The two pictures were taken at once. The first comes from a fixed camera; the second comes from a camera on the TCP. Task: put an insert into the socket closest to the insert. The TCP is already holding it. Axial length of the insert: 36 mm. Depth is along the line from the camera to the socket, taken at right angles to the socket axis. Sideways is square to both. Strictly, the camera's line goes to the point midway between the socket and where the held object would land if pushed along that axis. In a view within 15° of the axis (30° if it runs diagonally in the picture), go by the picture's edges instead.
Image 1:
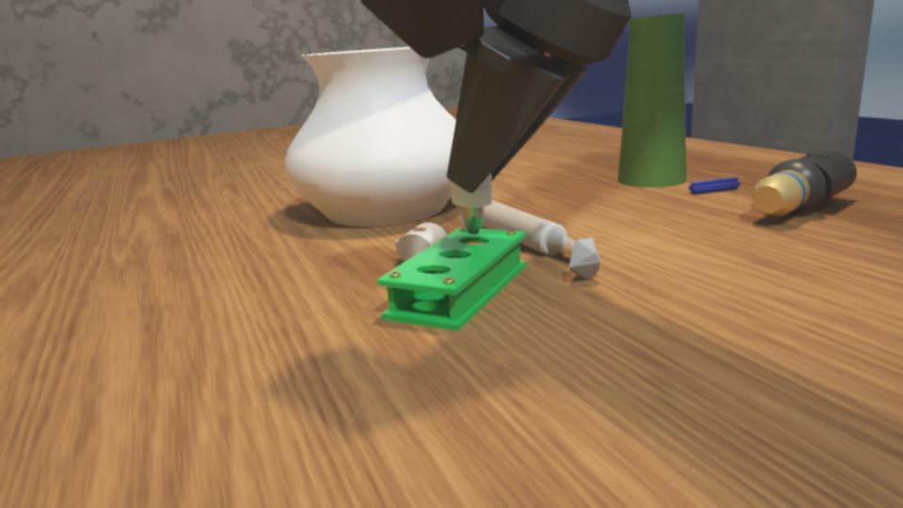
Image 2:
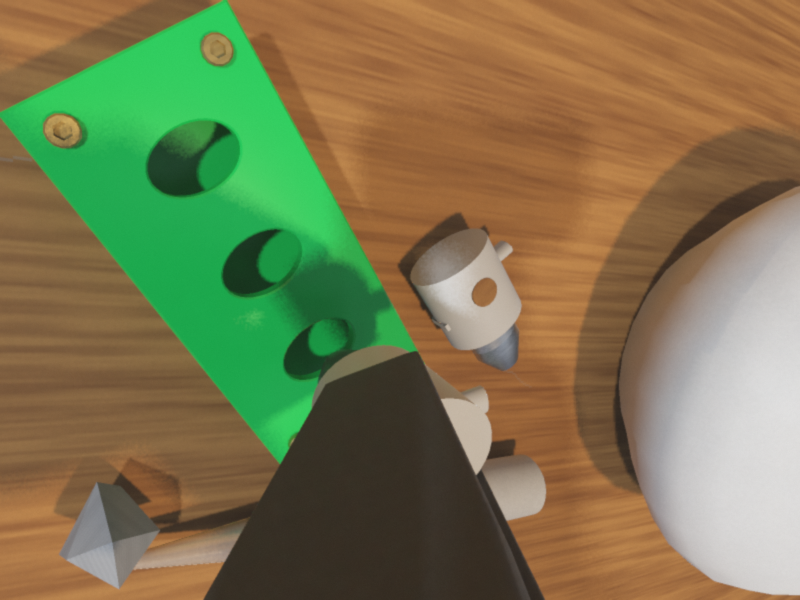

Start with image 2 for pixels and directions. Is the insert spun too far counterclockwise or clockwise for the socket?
Clockwise
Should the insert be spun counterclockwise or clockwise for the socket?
Counterclockwise
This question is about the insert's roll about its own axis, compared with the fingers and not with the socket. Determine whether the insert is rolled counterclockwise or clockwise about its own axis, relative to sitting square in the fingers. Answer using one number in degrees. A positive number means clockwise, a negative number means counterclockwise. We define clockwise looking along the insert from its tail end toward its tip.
+21
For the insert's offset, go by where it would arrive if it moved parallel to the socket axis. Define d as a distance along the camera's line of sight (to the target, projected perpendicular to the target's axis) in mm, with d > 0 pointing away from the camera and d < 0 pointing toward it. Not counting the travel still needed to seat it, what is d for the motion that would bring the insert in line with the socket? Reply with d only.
-3.0
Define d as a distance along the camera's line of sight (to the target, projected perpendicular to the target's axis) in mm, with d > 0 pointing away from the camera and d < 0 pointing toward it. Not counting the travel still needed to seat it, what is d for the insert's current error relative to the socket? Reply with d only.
3.0
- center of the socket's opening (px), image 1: (473, 240)
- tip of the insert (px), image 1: (472, 232)
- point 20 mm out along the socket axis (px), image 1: (471, 200)
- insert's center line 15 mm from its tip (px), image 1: (471, 202)
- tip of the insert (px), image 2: (339, 360)
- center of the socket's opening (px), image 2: (320, 349)
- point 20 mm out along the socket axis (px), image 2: (362, 392)
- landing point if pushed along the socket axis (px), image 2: (333, 354)
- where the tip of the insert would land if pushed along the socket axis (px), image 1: (473, 238)
